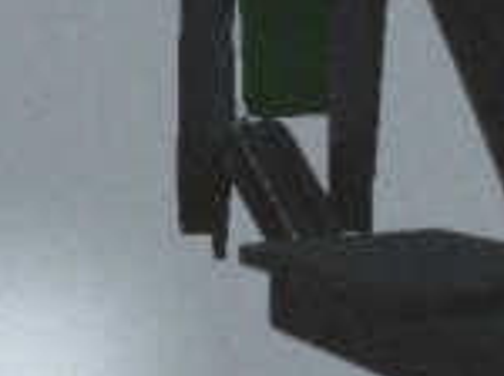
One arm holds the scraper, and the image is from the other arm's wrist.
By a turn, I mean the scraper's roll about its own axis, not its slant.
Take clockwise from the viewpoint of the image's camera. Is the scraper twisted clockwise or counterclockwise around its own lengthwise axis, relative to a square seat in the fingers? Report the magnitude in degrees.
Counterclockwise, 29.3°
